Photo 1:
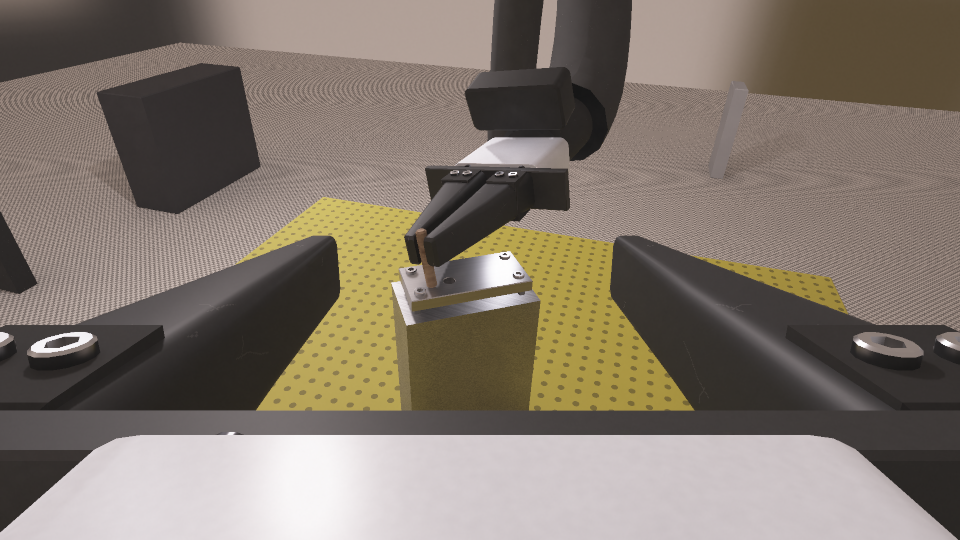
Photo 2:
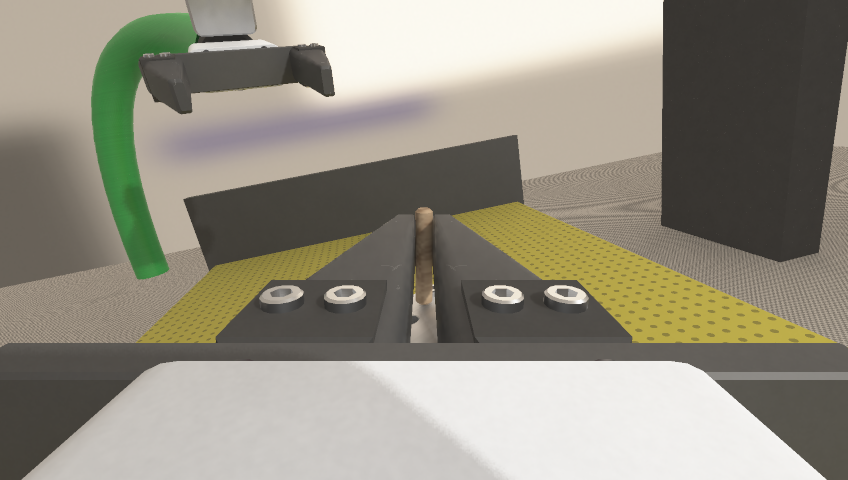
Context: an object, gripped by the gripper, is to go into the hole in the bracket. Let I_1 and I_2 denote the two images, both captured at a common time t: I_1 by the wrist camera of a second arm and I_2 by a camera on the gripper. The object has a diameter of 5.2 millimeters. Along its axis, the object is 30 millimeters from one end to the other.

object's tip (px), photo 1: (432, 286)
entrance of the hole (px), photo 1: (449, 280)
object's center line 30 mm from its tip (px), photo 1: (420, 230)
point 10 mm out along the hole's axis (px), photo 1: (449, 263)
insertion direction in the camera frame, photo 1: [-0.02, 0.84, 0.54]
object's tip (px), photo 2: (424, 302)
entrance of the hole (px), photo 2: (409, 319)
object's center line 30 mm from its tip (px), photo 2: (424, 208)
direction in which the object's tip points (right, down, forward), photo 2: [0.00, 0.96, 0.28]
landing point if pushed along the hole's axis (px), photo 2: (424, 303)
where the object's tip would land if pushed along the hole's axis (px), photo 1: (432, 287)

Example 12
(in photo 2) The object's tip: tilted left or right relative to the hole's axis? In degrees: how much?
left, 9.9°

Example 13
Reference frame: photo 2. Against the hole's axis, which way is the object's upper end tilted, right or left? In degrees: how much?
right, 9.9°

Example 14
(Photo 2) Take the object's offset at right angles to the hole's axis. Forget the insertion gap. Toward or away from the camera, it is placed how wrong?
Too far away from the camera

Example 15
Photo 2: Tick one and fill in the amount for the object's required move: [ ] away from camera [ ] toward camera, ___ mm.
Toward camera, 8.2 mm

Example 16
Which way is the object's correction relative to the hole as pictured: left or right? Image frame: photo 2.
Left

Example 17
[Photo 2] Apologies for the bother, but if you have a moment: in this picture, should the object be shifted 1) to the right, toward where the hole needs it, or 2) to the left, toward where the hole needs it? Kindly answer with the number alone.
2
